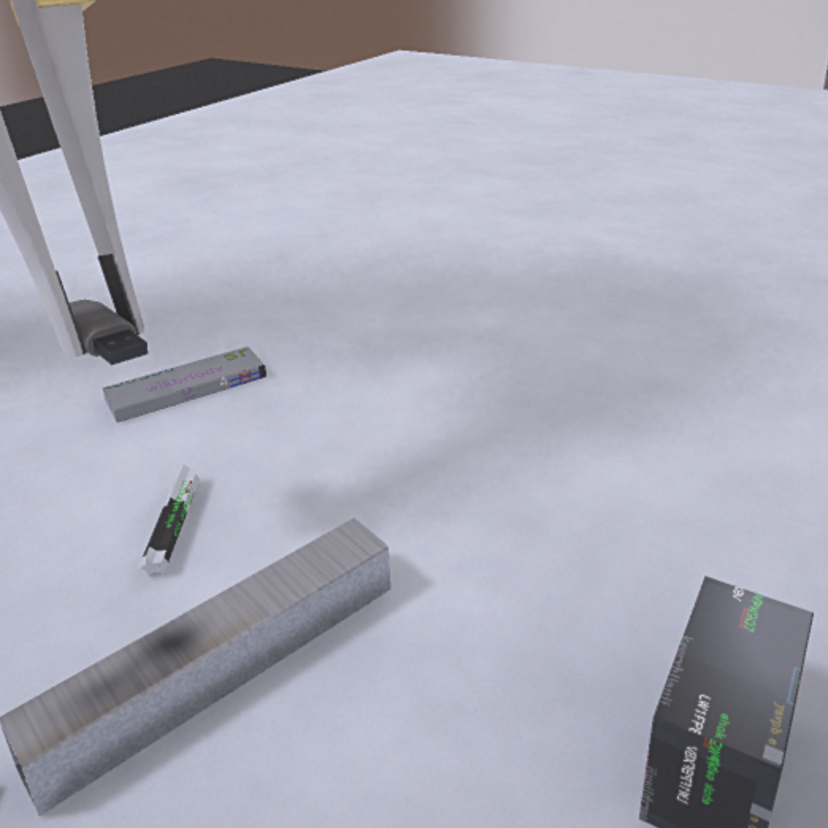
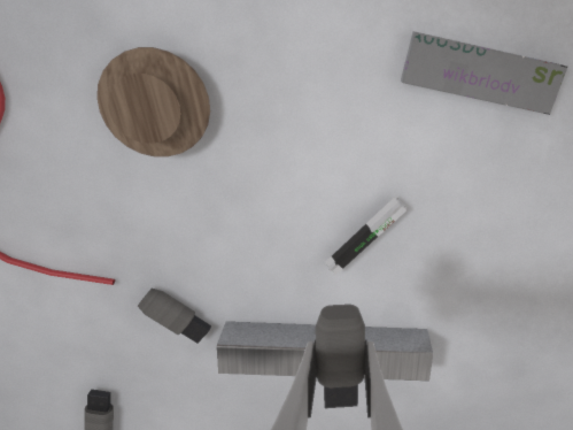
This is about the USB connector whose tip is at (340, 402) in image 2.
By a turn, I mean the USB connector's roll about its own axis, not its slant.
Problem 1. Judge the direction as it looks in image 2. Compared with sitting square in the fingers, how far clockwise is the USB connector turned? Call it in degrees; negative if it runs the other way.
-4
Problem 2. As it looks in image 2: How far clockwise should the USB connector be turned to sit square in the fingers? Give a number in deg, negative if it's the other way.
4
